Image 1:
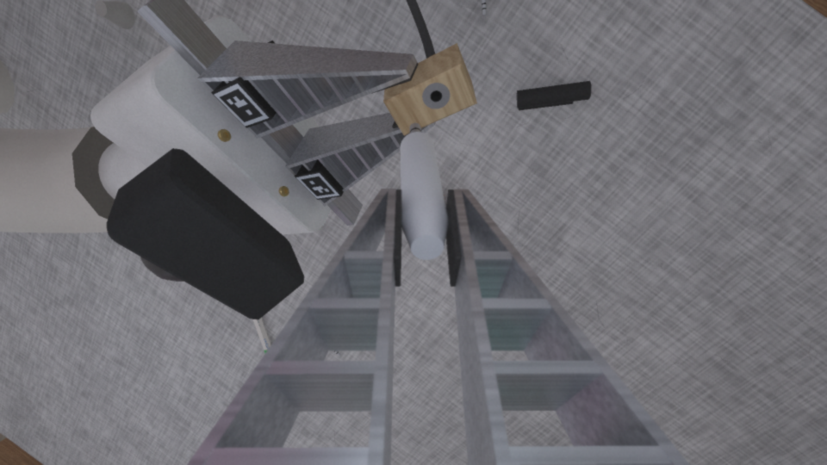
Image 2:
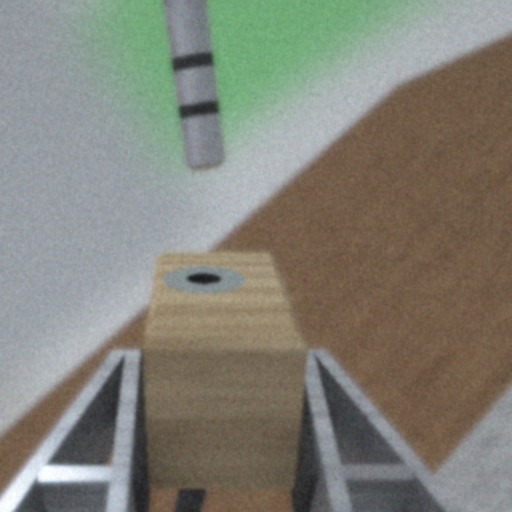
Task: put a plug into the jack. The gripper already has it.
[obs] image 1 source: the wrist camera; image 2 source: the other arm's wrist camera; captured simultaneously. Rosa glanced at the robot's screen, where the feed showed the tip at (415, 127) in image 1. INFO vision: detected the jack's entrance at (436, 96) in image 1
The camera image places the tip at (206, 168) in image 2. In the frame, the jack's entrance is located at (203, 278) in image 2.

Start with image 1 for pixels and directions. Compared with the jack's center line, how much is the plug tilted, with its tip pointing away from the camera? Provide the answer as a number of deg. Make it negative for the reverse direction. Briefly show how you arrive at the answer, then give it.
If it were straight, the plug would be seen about 33° from end-on
It's seen about 22° from end-on
Its back end leans 33 - 22 = 11° towards the camera, so its tip points away from the camera
Answer: 11

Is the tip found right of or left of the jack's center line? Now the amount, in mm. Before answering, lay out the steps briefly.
Tip at (415, 127), jack at (436, 96)
Gap along the axis ≈ 12.5 mm
Pushed straight in, it lands at (414, 106)
Its miss has a component of 21.9 px left
Scale that way ≈ 3.1 px/mm
Offset = 21.9 / 3.1 = 7.1 mm
Answer: left, 7.1 mm

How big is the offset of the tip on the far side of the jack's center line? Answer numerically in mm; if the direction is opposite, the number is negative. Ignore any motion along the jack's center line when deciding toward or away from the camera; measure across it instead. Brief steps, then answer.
Image 1: tip at (415, 127), jack at (436, 96)
Image 2: tip at (206, 168), jack at (203, 278)
Let g be the gap along the axis, d the offset away from image 1's camera, and s the offset to the right in image 1
s ≈ -7.1 mm
In image 1 it looks 8.1 mm out along the axis: 0.47 g + 0.88 d + 0.05 s = 8.1
In image 2 it looks 9.4 mm out along the axis: 0.95 g - 0.11 d + 0.3 s = 9.4
Solving: g = 12.5 mm, d = 2.9 mm
Answer: 2.9

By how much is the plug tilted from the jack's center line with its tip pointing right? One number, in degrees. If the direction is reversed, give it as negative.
-3

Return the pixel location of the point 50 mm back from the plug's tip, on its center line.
(425, 230)

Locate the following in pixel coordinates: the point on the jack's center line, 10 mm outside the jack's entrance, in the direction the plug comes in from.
(437, 113)

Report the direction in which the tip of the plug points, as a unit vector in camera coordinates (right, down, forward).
[-0.04, -0.63, 0.78]

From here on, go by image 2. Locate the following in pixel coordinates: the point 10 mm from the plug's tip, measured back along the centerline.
(189, 37)

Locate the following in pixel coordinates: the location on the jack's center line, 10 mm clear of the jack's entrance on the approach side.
(204, 181)

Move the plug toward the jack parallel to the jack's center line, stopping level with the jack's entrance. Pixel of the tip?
(205, 304)
